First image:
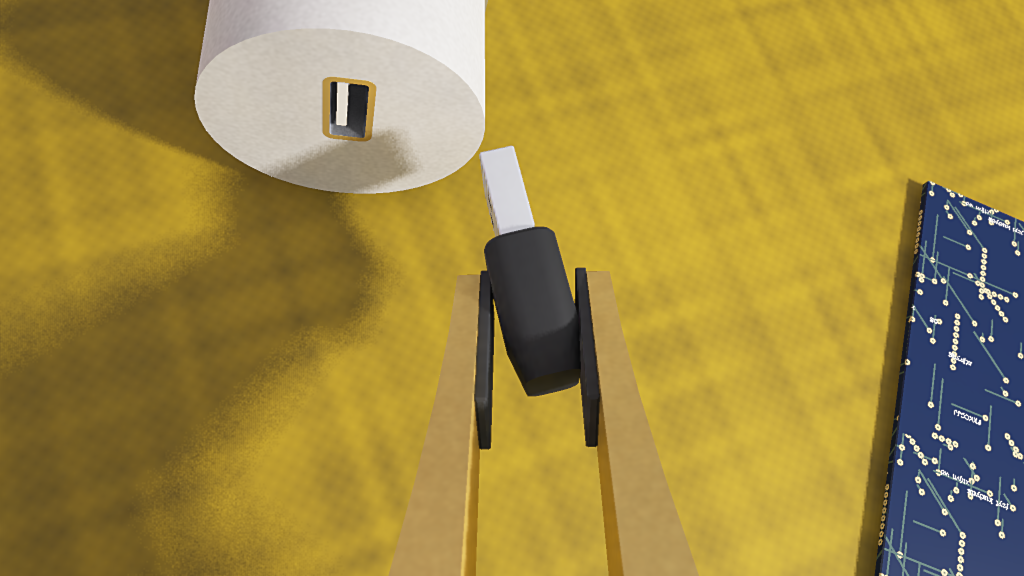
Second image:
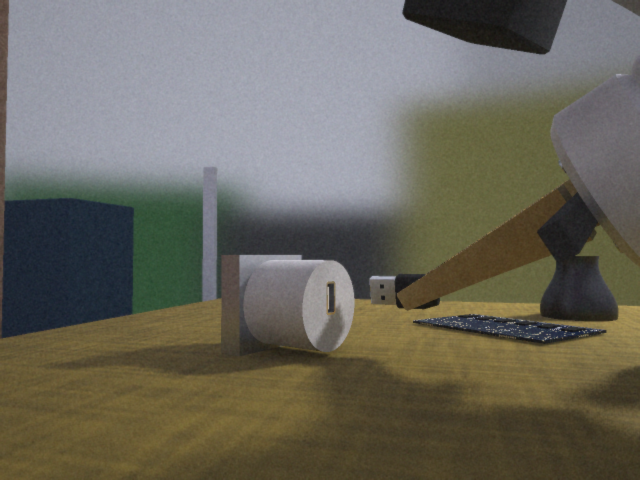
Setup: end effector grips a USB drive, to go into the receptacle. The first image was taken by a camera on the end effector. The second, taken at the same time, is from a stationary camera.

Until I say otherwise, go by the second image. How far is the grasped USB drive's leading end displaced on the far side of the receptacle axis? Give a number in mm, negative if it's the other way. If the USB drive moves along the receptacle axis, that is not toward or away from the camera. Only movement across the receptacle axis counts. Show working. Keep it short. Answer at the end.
The second image: tip at (371, 290), receptacle at (330, 298)
The first image: tip at (498, 170), receptacle at (348, 111)
Let g be the gap along the axis, d the offset away from the second image's camera, and s the offset downward in the second image
s ≈ -4.4 mm
In the second image it looks 18.1 mm out along the axis: 0.82 g + 0.57 d + 0.01 s = 18.1
In the first image it looks 20.0 mm across the axis (right is positive): 1.0 d - 0.08 s = 20.0
Solving: g = 8.5 mm, d = 19.6 mm
Answer: 19.6
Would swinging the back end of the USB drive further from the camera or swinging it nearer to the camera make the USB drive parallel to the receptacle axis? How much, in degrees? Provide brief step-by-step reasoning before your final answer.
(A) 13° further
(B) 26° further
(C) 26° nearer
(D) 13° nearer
If it were straight, the USB drive would be seen about 60° from end-on
It's seen about 73° from end-on
Its back end leans 73 - 60 = 13° further from the camera, so its tip points nearer to the camera
Answer: D
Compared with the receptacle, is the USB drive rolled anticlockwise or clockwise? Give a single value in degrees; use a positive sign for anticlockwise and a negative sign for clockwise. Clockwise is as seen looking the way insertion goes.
14
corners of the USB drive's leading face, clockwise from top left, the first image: (478, 151), (513, 144), (515, 187), (484, 194)
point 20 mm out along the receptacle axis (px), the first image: (338, 244)
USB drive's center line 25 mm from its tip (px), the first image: (543, 346)
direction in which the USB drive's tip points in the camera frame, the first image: [-0.23, -0.92, 0.33]
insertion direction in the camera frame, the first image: [-0.02, -0.92, 0.38]
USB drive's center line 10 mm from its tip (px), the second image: (393, 290)
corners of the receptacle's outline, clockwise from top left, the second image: (327, 283), (334, 283), (334, 311), (327, 313)
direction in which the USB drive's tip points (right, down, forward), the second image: [-0.91, 0.02, 0.41]
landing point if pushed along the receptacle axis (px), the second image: (355, 289)
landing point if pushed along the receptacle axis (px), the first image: (497, 116)
